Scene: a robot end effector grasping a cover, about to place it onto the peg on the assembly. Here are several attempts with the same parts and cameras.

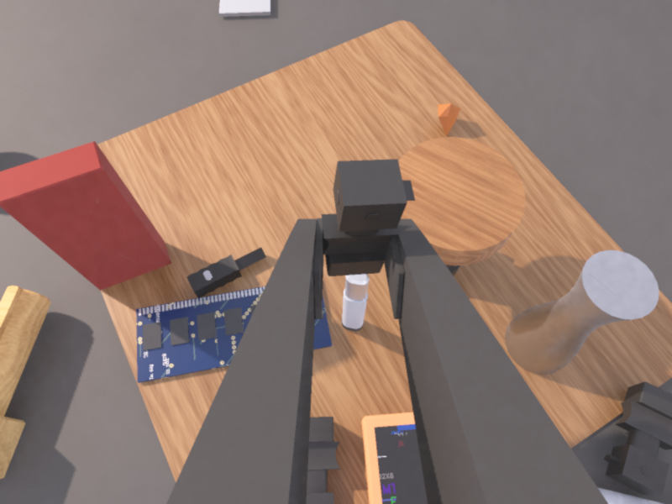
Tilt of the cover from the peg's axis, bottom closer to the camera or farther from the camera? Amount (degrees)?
Closer, 2 degrees

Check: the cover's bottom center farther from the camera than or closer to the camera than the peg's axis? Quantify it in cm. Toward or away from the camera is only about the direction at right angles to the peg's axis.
Closer, 0.40 cm

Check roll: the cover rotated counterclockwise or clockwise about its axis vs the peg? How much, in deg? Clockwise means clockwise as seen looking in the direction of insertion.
Counterclockwise, 18 degrees

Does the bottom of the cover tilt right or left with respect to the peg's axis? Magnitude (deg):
Left, 5 degrees

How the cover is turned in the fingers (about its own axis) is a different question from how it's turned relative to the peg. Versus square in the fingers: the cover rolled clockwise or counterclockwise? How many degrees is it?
Counterclockwise, 7 degrees

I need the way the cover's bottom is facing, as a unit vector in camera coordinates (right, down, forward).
[-0.09, 0.45, 0.89]

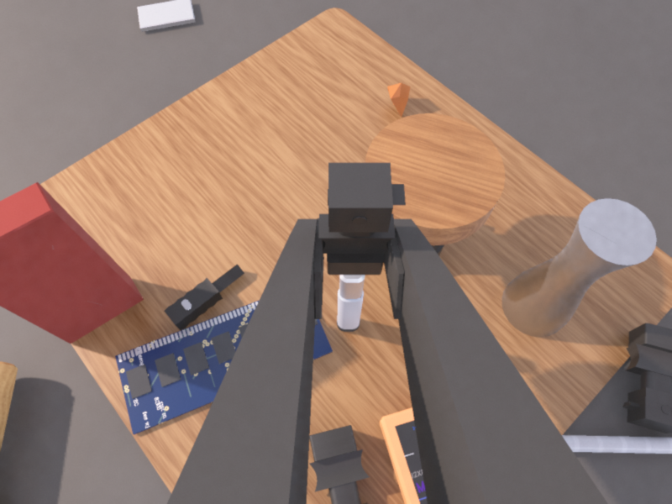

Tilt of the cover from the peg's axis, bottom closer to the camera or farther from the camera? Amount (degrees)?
0 degrees

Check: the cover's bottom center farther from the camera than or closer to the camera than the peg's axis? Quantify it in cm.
0.00 cm

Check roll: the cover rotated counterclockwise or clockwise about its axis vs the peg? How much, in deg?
0 degrees

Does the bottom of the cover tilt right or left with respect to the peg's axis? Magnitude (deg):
0 degrees

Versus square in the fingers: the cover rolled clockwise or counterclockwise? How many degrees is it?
0 degrees

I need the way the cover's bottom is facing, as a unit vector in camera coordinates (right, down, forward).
[0.00, 0.43, 0.90]

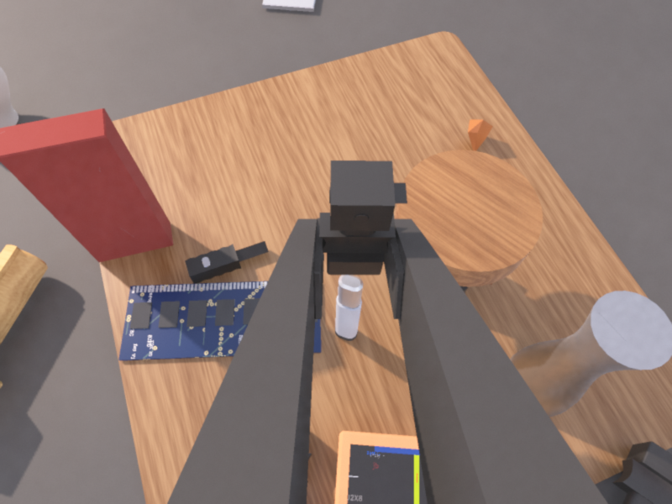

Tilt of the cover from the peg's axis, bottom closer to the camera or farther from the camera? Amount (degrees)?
0 degrees

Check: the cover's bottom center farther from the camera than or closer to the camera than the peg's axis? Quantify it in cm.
Farther, 0.20 cm

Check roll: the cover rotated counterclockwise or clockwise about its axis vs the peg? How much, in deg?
Counterclockwise, 20 degrees

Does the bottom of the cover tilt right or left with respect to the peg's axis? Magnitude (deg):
Left, 1 degree

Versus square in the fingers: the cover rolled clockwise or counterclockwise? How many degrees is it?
0 degrees

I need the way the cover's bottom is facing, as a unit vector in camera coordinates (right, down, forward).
[-0.02, 0.45, 0.89]

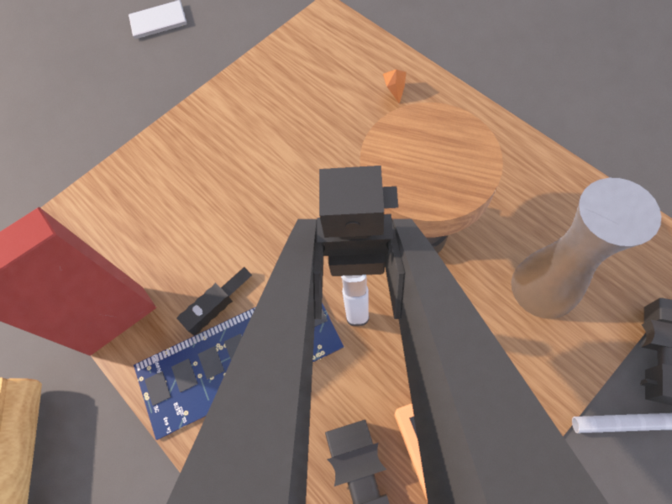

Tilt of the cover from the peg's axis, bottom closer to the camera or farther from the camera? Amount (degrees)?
0 degrees

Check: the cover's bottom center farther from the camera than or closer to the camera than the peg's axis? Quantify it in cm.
Farther, 0.01 cm

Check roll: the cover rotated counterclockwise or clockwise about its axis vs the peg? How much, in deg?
Clockwise, 2 degrees

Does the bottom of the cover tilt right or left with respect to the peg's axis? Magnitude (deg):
Right, 1 degree

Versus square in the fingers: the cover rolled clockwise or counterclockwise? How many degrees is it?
Counterclockwise, 1 degree

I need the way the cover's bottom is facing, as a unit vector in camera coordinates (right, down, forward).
[0.08, 0.40, 0.91]

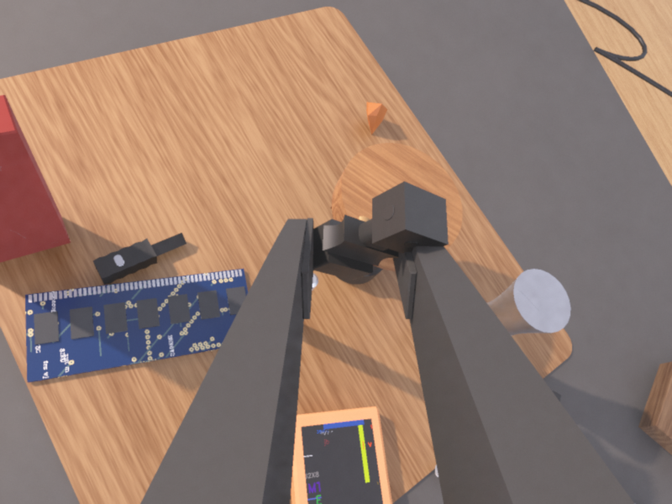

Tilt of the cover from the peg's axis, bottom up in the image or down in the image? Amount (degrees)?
Up, 3 degrees

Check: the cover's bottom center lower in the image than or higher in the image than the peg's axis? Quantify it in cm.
Higher, 0.05 cm

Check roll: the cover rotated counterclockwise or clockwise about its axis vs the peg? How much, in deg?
Counterclockwise, 9 degrees

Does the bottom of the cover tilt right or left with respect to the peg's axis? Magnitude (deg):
Left, 20 degrees

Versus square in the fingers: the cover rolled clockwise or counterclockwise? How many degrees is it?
Clockwise, 2 degrees

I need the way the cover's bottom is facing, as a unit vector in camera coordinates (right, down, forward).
[-0.59, 0.27, 0.76]

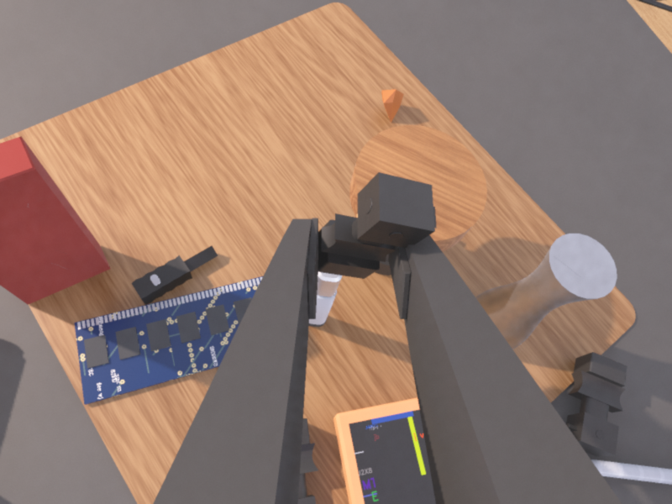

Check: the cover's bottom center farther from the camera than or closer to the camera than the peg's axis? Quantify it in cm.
Closer, 0.05 cm

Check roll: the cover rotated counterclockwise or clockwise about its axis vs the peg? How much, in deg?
Counterclockwise, 5 degrees

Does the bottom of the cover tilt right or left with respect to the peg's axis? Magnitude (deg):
Left, 15 degrees

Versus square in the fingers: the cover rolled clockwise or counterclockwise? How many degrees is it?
Clockwise, 1 degree

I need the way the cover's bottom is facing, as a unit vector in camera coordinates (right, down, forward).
[-0.39, 0.33, 0.86]
